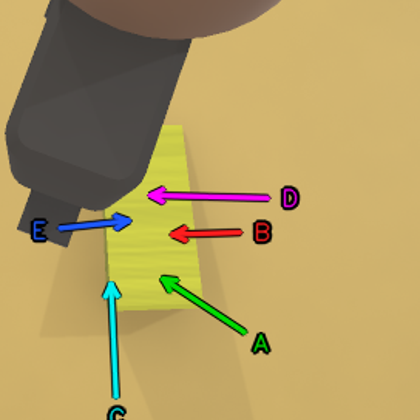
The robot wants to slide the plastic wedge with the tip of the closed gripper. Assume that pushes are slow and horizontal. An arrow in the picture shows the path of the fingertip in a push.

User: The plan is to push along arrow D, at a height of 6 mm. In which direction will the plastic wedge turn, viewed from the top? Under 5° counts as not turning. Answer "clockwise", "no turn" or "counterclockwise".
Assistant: counterclockwise
